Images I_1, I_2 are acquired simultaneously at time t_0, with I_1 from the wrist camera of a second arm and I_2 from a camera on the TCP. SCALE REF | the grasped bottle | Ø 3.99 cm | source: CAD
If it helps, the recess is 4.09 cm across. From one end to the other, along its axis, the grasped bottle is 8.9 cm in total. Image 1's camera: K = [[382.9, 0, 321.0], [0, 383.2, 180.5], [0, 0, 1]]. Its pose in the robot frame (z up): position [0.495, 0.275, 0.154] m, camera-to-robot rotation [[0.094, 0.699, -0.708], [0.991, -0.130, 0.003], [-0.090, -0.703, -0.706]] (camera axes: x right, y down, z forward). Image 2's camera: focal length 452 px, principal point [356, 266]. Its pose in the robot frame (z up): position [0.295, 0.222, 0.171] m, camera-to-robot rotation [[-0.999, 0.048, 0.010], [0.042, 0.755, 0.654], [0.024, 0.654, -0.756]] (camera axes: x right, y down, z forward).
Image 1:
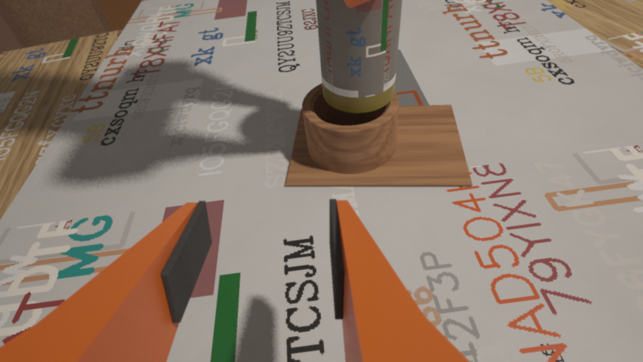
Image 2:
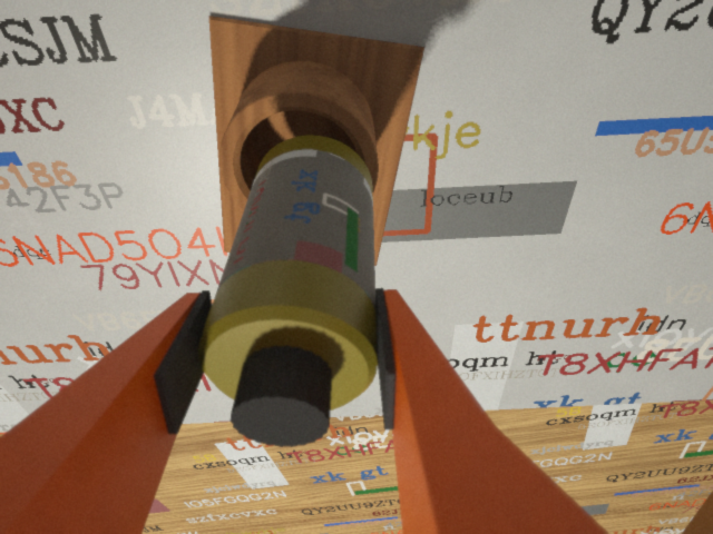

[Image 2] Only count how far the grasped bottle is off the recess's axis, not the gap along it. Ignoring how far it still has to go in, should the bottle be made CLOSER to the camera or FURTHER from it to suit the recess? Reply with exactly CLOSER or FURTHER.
CLOSER
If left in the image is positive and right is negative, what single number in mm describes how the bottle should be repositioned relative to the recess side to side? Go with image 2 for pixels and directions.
+5.7 mm
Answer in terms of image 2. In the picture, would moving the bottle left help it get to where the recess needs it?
Yes
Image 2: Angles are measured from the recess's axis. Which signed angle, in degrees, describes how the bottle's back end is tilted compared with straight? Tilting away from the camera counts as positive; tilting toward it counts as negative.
+2°
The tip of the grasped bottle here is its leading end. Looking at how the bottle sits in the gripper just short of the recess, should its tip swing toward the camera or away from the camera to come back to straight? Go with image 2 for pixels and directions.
Its tip should swing 2° away from the camera.
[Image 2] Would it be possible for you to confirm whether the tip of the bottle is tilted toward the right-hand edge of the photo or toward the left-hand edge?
It is tilted toward the right-hand edge.
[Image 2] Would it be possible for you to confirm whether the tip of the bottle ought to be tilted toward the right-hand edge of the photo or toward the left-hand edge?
It ought to be tilted toward the left-hand edge.
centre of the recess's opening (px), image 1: [349, 101]
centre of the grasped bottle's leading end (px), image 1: [358, 93]
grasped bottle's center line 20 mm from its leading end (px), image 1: [358, 61]
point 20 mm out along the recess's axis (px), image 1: [348, 68]
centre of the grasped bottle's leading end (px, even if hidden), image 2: [315, 186]
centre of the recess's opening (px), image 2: [299, 171]
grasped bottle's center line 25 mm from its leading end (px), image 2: [308, 230]
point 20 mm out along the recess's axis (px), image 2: [295, 203]
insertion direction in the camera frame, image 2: [-0.02, -0.65, 0.76]
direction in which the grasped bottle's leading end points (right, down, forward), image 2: [0.01, -0.67, 0.74]
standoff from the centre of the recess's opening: 0.9 mm
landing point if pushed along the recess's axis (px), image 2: [315, 184]
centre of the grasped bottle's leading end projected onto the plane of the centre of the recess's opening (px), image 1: [358, 95]
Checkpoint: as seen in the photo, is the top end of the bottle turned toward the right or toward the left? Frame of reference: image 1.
right
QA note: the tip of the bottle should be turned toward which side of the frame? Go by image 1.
Right
